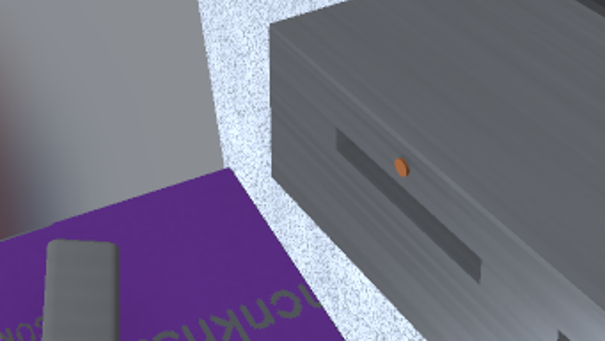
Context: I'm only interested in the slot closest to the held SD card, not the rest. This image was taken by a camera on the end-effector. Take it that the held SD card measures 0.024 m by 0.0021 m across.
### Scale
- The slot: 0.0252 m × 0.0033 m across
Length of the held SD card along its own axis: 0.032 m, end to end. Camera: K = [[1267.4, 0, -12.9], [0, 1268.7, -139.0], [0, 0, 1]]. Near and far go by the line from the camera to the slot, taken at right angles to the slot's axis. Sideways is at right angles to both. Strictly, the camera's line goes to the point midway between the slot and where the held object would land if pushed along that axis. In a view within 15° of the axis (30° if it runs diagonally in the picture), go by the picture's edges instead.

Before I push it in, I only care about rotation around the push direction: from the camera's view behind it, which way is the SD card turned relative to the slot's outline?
Clockwise
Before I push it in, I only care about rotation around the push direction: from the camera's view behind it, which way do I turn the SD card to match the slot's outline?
Counterclockwise
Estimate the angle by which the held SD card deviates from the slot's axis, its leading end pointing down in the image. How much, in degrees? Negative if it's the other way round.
+0.6
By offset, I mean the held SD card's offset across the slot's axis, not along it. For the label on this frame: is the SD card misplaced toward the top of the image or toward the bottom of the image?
Bottom
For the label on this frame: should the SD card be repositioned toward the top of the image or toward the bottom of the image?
Top
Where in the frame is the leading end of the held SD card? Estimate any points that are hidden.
(285,256)
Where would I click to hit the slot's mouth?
(402,199)
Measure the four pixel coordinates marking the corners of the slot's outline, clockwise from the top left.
(336,126), (481,259), (479,285), (335,149)
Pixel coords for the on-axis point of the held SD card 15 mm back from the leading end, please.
(157,299)
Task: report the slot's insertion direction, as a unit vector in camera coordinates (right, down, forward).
[0.94, -0.23, 0.27]
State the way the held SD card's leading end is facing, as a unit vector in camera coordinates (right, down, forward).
[0.94, -0.22, 0.27]
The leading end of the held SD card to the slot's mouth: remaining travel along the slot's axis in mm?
15.2 mm
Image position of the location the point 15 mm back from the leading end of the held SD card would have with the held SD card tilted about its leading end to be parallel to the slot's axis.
(158,301)
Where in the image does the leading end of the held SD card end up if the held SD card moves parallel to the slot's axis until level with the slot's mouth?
(406,212)
